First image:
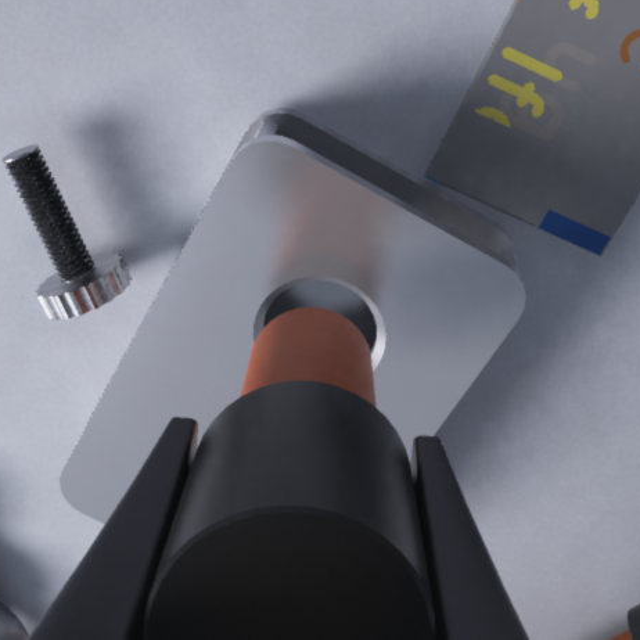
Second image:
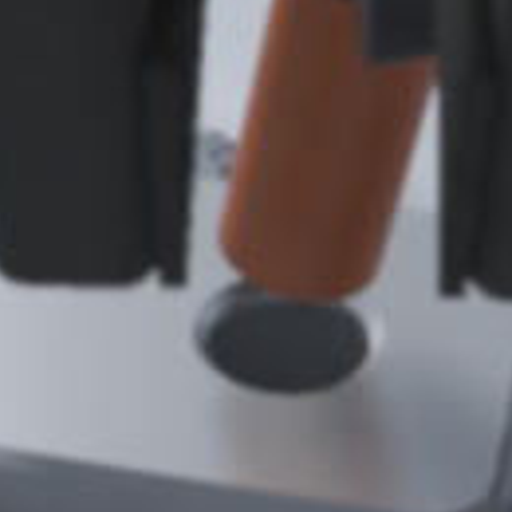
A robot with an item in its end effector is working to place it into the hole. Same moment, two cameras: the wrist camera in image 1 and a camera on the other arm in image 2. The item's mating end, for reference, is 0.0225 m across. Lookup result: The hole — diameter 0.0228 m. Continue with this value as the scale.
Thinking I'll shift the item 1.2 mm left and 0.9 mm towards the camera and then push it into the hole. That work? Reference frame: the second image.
Not yet. Tilt the item's rear end 10.8 degrees left, pivoting on its tip. Then make that move, and push it straight in.
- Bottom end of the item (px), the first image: x=311, y=365
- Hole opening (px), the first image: x=319, y=336
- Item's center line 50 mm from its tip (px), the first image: x=301, y=489
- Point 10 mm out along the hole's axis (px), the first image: x=315, y=361
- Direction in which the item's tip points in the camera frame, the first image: [0.00, -0.24, 0.97]
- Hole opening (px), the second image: x=288, y=331
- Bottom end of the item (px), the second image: x=298, y=246
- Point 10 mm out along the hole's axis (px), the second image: x=289, y=274
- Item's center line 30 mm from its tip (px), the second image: x=347, y=63
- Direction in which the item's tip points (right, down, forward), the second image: [-0.18, 0.82, 0.55]
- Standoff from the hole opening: 14.1 mm
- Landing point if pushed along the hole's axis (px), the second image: x=297, y=327
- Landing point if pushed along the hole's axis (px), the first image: x=316, y=330
